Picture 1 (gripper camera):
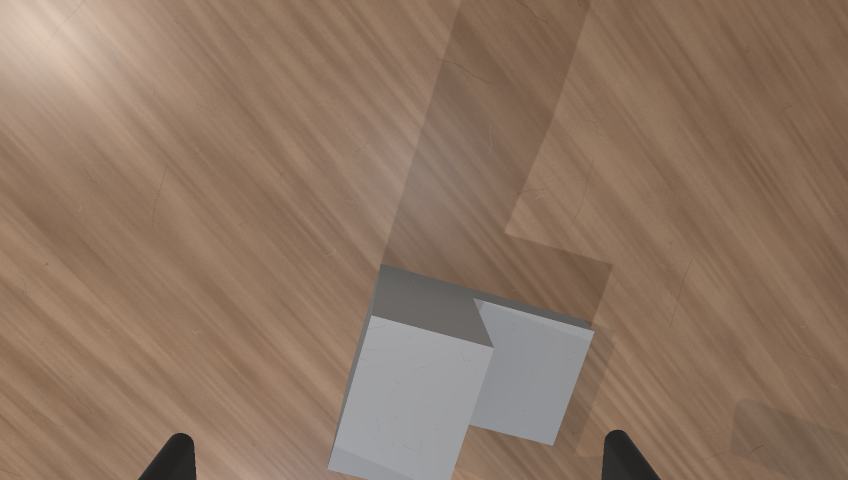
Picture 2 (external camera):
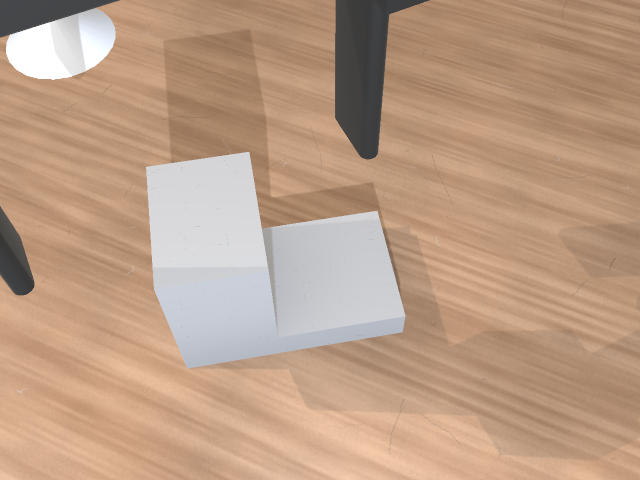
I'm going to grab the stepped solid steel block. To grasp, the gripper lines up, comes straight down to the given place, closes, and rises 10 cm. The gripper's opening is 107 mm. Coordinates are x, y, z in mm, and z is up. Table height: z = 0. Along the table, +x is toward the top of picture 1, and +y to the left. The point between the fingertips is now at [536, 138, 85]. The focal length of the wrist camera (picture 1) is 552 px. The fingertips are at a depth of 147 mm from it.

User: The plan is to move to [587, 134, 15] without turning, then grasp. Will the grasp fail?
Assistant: Yes.

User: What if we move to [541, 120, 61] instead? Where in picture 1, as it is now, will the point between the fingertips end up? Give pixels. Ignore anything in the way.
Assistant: [458, 405]
